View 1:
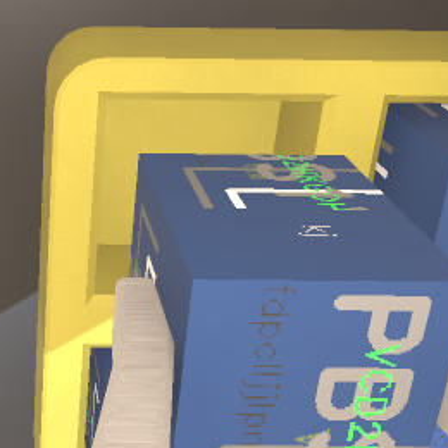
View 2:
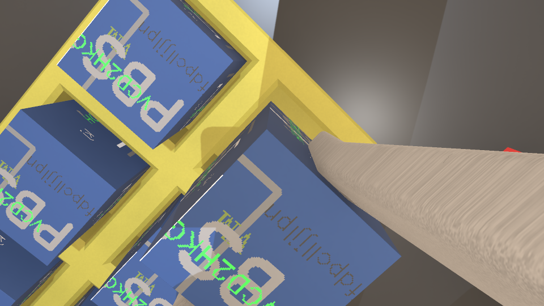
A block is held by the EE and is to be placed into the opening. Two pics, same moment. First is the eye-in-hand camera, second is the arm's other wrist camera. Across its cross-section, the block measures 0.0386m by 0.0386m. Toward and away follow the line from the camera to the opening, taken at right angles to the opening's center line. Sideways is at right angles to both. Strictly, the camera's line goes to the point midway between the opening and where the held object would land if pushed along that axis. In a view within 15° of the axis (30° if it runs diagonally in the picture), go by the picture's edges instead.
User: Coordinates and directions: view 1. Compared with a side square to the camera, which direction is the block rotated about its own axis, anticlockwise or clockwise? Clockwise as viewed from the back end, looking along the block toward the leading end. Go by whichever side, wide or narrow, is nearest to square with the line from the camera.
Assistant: Clockwise
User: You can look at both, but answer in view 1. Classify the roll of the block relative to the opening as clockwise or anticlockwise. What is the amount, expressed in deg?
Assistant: 0 degrees
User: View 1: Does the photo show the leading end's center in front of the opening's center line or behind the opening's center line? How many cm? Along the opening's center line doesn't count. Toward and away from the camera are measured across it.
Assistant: 0.24 cm behind
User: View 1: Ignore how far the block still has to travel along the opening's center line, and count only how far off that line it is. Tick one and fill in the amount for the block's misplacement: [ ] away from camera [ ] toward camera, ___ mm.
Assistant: Away from camera, 2.4 mm
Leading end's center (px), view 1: [228, 249]
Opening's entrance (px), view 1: [205, 206]
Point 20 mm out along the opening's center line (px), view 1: [224, 243]
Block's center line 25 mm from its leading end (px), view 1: [259, 306]
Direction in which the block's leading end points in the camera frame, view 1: [-0.01, -0.47, 0.88]
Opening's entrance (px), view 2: [279, 167]
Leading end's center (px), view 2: [272, 180]
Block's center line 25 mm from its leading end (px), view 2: [271, 205]
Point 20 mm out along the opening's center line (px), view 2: [279, 182]
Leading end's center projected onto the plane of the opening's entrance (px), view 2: [273, 166]
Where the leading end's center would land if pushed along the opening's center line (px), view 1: [210, 214]
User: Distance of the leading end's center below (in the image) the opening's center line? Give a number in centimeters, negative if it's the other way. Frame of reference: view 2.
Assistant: -0.04
